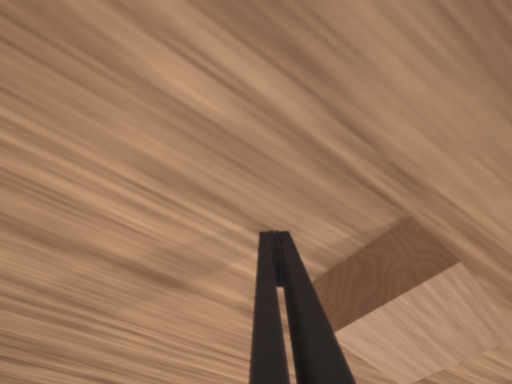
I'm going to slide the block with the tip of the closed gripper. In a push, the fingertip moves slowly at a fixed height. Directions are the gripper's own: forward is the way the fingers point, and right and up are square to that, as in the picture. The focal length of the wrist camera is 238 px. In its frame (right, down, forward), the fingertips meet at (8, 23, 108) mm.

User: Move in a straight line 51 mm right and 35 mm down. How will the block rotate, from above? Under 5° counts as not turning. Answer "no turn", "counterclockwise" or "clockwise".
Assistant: counterclockwise

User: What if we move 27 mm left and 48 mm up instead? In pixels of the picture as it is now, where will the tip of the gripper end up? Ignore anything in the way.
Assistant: (203, 137)

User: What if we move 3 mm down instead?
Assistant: (273, 247)

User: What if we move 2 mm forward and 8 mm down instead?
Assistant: (272, 253)
